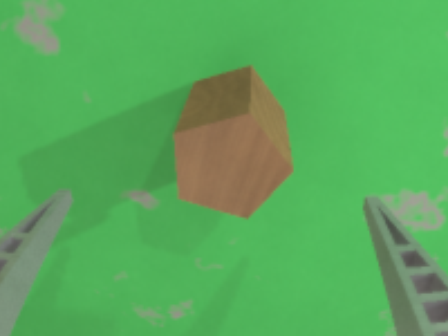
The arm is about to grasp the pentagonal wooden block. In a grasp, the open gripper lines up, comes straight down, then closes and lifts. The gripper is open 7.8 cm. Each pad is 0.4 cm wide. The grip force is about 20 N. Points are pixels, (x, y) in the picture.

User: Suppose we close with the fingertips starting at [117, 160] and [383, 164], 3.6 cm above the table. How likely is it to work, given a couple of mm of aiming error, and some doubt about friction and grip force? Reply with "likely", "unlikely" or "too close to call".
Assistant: likely
